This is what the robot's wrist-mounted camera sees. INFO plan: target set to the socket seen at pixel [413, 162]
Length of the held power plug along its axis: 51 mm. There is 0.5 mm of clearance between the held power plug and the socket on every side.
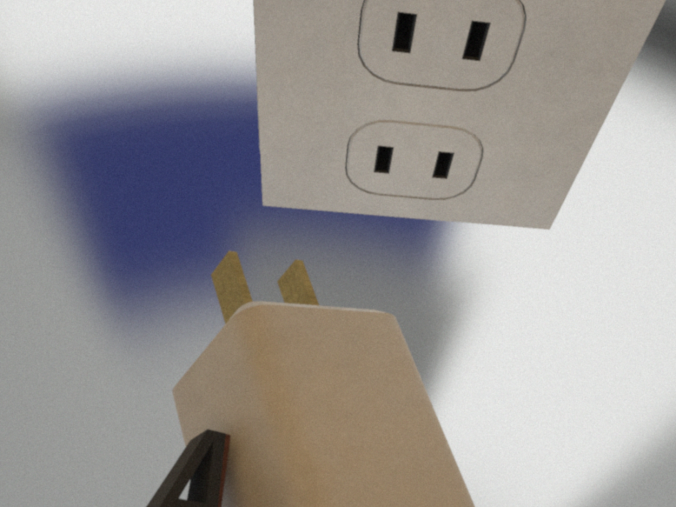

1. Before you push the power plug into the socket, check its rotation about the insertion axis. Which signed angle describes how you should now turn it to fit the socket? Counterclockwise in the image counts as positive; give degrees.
+31°
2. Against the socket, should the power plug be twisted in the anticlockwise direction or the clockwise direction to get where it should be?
anticlockwise
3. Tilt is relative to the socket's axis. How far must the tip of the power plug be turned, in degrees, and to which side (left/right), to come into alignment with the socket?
21 degrees, right
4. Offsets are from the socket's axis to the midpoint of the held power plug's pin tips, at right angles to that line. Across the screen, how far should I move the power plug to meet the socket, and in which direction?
28 mm to the right
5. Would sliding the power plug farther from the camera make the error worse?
No
